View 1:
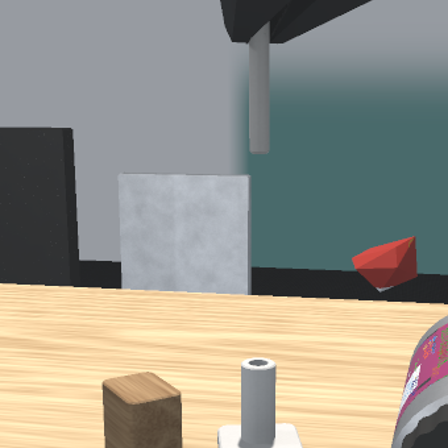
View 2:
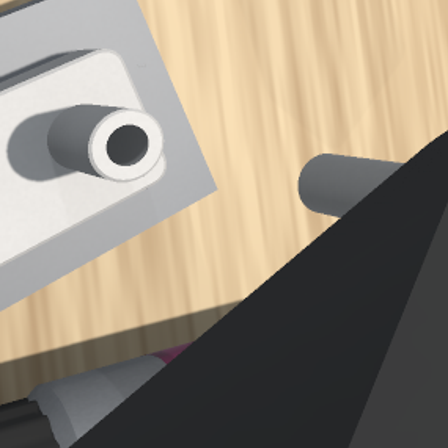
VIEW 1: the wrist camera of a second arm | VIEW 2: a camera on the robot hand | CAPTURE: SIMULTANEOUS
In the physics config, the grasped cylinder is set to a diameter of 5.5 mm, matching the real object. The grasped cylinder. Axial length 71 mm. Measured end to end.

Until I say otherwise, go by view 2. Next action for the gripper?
It's lined up and straight, so push it straight in.
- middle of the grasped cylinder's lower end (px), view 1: (259, 153)
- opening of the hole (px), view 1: (258, 362)
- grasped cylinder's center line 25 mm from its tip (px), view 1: (259, 58)
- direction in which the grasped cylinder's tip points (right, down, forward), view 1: [0.00, 0.97, 0.24]
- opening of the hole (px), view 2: (127, 145)
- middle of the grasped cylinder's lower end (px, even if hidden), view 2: (321, 182)
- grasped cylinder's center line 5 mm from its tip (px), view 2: (345, 186)
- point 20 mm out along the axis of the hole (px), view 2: (176, 154)
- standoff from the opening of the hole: 60.2 mm
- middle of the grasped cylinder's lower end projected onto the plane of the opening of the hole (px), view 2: (127, 146)
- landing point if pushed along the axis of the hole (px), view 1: (258, 362)
